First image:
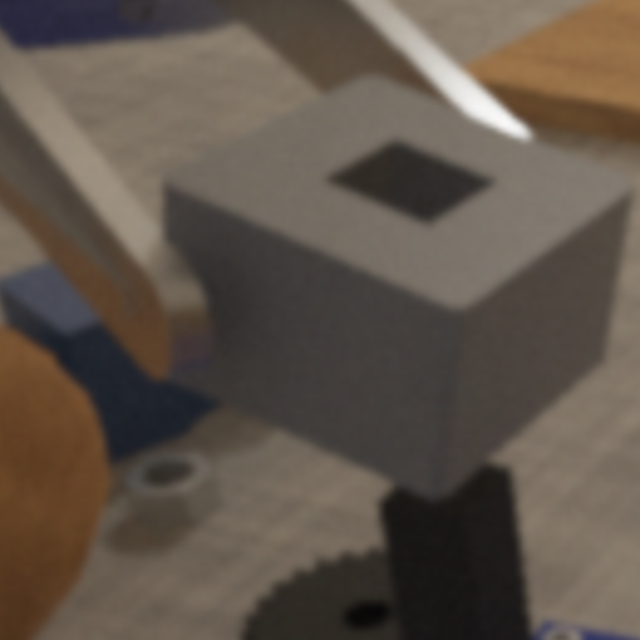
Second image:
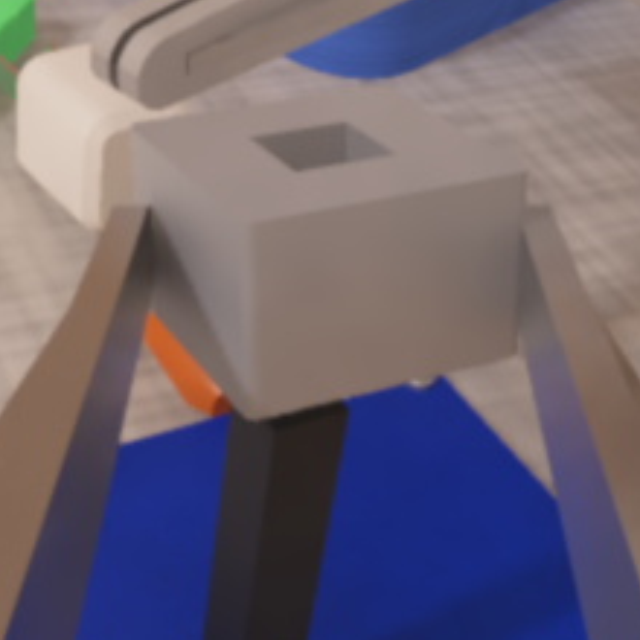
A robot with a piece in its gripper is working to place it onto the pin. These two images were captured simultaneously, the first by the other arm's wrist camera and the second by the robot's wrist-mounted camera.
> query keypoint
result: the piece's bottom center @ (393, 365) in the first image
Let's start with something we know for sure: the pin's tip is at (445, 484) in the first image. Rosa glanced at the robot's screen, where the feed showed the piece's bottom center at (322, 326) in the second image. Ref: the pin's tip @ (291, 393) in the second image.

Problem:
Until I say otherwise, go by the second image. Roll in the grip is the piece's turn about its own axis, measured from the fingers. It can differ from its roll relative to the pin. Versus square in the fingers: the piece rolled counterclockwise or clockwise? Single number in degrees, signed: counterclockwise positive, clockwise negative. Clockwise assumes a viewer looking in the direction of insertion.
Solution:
26

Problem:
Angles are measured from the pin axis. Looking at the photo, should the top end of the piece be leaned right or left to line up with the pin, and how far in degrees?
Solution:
Right, 8°

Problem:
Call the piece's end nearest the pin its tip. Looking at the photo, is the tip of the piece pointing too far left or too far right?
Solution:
It's pointing too far right.

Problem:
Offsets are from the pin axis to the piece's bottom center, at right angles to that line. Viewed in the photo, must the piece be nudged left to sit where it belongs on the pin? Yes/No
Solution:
Yes

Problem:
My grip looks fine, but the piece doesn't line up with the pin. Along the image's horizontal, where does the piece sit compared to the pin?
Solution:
To the right of it.

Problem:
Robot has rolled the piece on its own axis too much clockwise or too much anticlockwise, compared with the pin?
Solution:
clockwise

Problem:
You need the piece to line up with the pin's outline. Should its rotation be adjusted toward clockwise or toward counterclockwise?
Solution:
It should be adjusted toward counterclockwise.

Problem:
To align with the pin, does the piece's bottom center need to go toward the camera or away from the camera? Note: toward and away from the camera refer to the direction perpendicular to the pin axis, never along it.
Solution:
away

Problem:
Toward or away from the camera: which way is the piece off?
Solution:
Toward the camera

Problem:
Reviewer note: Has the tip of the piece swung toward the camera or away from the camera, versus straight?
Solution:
The tip has swung 11° toward the camera.

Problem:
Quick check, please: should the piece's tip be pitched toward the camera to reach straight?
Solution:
No
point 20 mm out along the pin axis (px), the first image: (419, 303)
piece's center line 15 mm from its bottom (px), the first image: (406, 230)
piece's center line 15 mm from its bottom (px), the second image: (321, 194)
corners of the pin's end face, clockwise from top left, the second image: (233, 378), (307, 357), (349, 409), (274, 431)
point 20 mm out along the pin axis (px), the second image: (313, 249)
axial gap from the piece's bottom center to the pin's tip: 13 mm
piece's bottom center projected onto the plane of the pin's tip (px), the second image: (307, 415)
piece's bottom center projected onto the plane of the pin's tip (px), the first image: (411, 477)
